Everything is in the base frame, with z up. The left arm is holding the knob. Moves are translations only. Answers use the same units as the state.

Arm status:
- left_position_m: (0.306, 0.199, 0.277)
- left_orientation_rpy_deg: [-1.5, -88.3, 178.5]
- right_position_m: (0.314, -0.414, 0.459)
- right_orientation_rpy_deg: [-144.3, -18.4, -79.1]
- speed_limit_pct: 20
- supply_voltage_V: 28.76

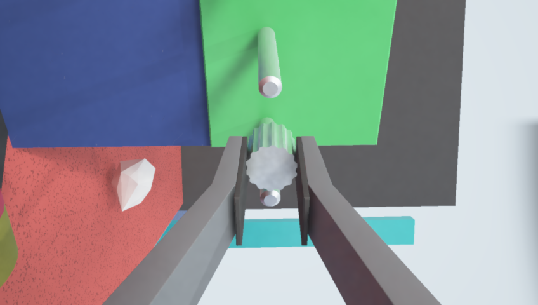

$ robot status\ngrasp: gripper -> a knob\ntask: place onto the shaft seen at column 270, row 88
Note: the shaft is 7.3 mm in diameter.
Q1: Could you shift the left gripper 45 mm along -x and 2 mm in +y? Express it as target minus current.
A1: (-0.045, 0.002, 0.000)
